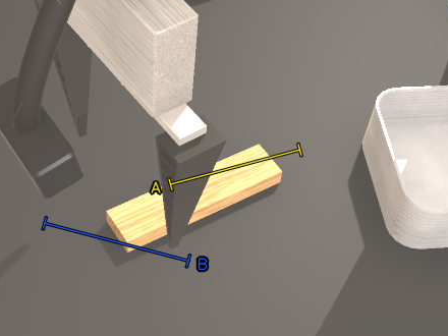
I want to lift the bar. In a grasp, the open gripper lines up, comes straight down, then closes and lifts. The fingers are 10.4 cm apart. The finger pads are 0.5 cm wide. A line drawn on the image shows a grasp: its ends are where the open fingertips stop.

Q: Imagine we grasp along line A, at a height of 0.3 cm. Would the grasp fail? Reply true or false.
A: true
